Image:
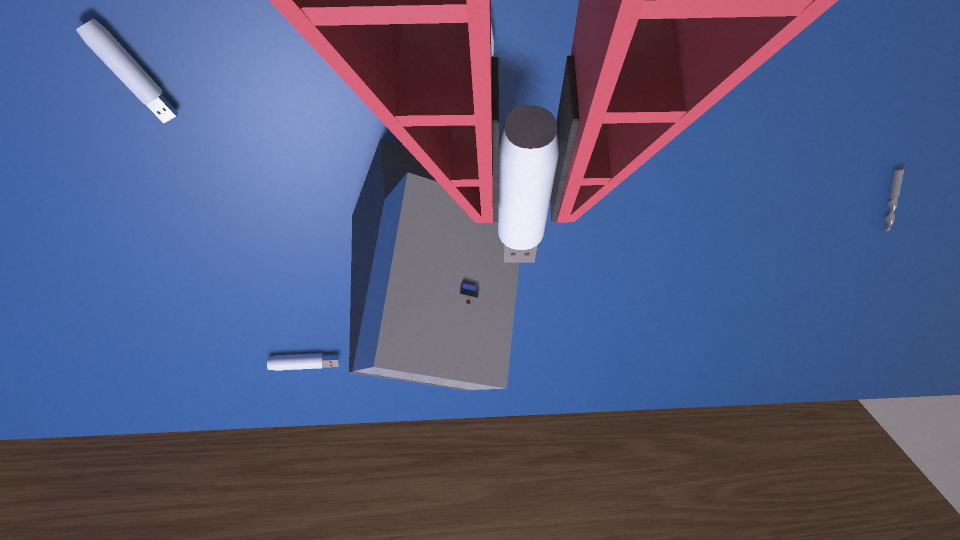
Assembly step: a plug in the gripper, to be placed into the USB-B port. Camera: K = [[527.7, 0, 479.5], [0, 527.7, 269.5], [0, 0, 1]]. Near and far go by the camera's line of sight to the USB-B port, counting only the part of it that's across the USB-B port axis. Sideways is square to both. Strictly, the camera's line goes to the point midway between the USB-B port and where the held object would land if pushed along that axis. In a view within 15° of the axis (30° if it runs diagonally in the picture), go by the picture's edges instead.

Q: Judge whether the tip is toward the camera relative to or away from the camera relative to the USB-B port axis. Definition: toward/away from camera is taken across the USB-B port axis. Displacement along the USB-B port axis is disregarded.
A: Toward
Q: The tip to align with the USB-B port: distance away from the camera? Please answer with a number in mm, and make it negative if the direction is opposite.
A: 27.0
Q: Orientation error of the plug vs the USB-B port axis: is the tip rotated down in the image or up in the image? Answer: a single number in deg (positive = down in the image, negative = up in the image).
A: 20.1
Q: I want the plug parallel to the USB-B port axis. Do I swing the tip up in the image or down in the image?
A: Up
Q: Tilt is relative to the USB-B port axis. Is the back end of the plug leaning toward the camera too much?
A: Yes
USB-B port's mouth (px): (470, 286)
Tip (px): (518, 250)
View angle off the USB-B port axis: 27.4°
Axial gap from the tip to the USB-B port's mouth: 86.7 mm
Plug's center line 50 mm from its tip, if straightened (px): (656, 182)
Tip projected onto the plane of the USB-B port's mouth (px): (412, 302)
